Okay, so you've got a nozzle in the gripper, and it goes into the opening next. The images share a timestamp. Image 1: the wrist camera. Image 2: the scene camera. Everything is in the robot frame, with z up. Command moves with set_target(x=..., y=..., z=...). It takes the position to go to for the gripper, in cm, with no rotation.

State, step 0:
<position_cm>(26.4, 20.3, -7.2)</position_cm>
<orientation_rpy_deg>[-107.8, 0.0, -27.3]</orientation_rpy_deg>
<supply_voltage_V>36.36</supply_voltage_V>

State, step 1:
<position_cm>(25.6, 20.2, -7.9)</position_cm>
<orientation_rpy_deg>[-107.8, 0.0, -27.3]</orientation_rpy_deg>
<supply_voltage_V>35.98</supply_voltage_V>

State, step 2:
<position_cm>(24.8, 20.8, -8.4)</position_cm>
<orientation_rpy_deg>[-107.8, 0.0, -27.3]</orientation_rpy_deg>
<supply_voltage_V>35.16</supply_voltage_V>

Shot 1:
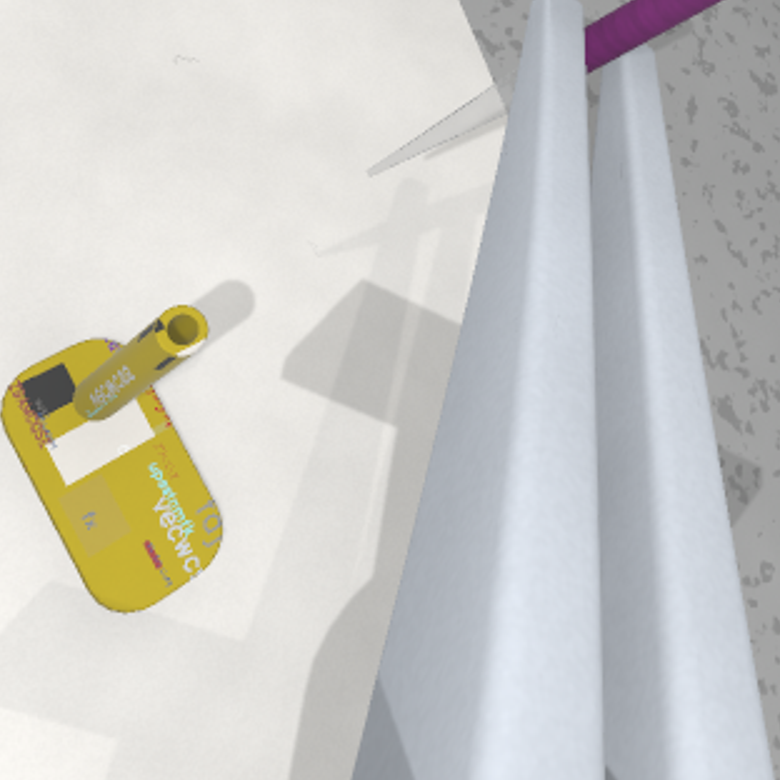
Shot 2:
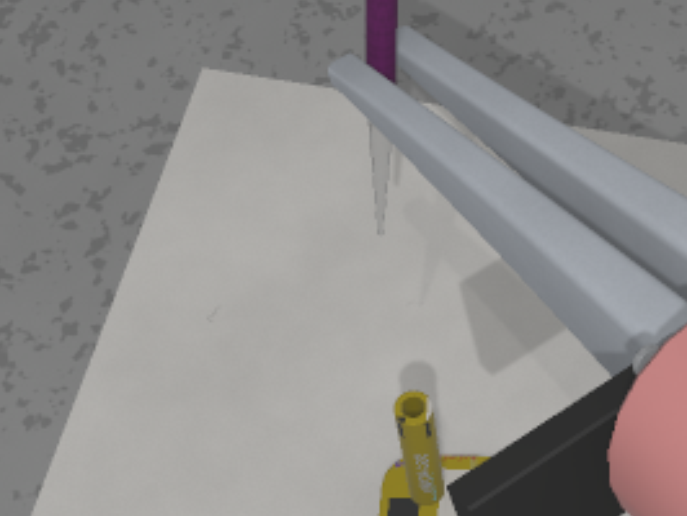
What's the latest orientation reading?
[-107.8, 0.0, -27.3]
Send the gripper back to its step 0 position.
set_target(x=26.4, y=20.3, z=-7.2)
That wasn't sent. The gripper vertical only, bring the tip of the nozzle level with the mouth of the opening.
set_target(x=24.8, y=20.8, z=-15.8)
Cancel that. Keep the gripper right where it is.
set_target(x=24.8, y=20.8, z=-8.4)
